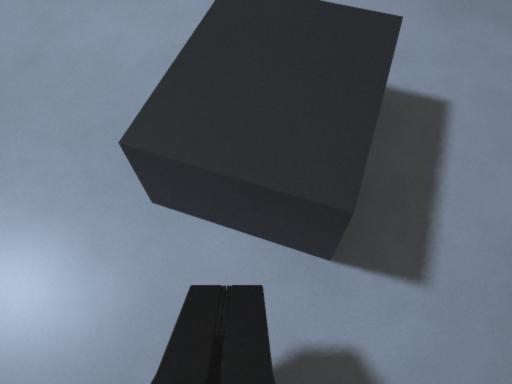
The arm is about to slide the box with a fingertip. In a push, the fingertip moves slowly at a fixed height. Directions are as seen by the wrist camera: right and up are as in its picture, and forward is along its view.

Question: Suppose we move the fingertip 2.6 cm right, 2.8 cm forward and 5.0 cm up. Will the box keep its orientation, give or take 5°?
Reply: No

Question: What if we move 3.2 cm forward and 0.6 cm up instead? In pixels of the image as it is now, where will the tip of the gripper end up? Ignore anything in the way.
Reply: [234, 273]
